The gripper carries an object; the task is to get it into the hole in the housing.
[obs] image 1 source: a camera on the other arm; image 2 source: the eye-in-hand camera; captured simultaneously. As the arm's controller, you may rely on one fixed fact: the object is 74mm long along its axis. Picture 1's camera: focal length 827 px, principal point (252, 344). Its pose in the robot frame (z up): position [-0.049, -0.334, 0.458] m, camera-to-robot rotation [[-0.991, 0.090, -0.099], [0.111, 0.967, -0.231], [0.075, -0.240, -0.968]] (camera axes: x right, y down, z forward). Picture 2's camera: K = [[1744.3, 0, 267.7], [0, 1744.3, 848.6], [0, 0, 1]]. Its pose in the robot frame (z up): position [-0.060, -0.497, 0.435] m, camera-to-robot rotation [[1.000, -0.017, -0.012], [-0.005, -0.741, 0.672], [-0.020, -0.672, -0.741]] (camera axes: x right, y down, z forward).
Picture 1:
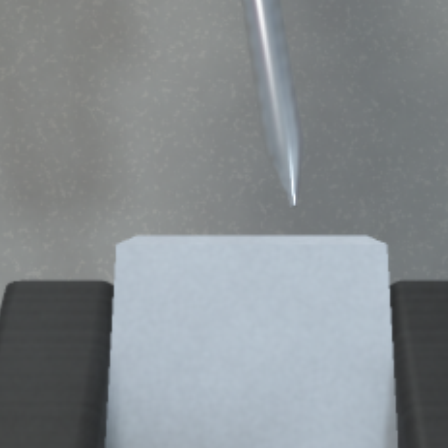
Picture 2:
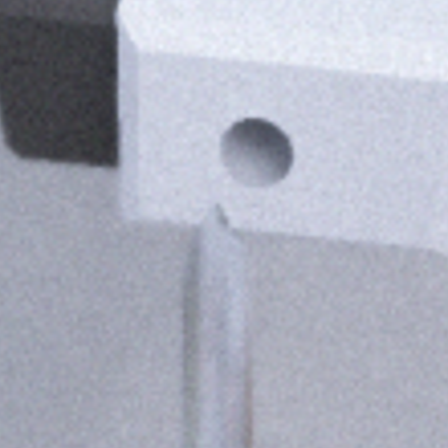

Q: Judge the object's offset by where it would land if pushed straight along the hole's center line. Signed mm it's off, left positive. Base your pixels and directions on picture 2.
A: 2.2 mm
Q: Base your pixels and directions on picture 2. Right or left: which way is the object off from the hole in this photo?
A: It's off to the left.
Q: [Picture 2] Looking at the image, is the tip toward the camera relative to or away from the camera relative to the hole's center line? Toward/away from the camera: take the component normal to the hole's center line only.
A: Away
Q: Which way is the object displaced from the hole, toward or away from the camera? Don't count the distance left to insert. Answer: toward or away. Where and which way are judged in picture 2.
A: away
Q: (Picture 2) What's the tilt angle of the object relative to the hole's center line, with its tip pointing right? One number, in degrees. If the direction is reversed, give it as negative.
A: -7
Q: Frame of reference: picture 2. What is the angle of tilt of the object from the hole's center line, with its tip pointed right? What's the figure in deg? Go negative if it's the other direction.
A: -7
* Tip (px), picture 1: (293, 207)
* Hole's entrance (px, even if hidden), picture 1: (275, 263)
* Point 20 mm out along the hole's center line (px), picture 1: (273, 110)
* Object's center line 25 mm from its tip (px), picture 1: (265, 28)
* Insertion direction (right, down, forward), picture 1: [0.00, 0.95, -0.31]
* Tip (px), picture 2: (215, 207)
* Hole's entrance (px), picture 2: (256, 153)
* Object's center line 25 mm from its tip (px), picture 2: (215, 415)
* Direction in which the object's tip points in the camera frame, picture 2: [-0.02, -0.79, 0.62]
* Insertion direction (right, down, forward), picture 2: [0.11, -0.78, 0.61]
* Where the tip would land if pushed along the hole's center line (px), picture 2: (227, 155)
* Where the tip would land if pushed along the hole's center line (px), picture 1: (294, 265)
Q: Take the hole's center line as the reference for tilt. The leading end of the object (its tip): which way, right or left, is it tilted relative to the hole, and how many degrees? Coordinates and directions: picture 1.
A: Right, 7°
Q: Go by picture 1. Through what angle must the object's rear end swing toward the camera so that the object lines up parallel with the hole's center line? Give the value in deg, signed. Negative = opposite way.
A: -1
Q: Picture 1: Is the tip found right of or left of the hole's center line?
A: Right
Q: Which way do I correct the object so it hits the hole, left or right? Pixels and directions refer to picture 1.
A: left
